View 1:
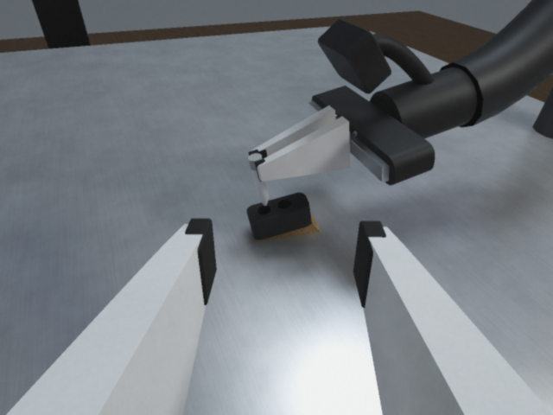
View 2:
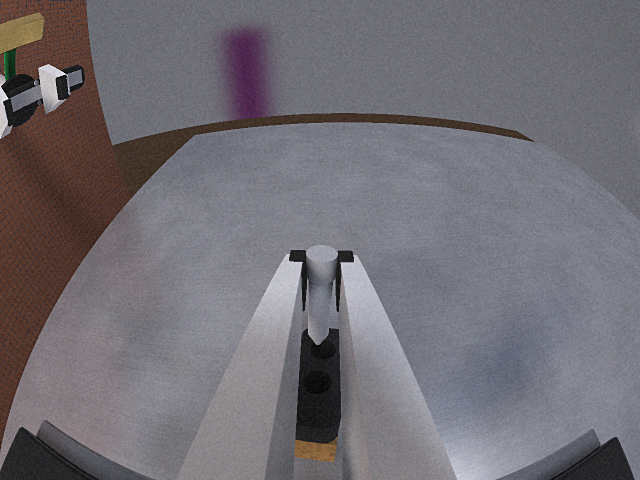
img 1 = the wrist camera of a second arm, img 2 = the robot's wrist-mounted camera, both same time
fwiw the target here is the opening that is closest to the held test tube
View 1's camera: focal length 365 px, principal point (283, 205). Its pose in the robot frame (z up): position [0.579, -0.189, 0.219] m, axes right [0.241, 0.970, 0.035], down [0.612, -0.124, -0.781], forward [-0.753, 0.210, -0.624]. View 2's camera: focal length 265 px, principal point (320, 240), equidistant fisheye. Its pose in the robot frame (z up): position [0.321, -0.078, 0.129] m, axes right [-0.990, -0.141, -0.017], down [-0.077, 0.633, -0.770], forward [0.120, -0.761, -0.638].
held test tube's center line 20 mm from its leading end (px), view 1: (261, 186)
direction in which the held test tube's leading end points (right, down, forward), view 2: [-0.03, 0.87, 0.50]

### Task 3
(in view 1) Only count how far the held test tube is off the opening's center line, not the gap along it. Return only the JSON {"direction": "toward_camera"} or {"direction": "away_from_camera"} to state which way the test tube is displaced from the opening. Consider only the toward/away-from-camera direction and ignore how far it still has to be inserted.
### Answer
{"direction": "toward_camera"}

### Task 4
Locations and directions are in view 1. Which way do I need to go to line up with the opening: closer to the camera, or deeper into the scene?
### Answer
Deeper into the scene.

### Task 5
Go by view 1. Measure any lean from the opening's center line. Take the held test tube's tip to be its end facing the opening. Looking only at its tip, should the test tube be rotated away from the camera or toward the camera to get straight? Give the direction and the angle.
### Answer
Away from the camera, 1.6°

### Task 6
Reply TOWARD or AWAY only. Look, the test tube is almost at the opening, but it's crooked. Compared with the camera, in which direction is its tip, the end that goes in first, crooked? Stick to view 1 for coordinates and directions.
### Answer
TOWARD

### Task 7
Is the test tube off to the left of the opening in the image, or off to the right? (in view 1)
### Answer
It's off to the right.

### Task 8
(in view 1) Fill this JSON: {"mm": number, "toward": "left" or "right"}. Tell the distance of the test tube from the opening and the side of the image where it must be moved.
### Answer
{"mm": 2.3, "toward": "left"}
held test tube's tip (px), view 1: (265, 204)
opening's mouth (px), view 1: (263, 209)
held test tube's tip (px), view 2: (317, 343)
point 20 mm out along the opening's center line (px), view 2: (323, 321)
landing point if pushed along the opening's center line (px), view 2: (317, 351)
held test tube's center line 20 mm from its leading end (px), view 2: (319, 313)
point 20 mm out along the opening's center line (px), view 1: (259, 192)
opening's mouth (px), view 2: (323, 348)
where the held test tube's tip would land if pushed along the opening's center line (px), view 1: (266, 210)
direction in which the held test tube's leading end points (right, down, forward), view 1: [0.14, 0.76, 0.63]
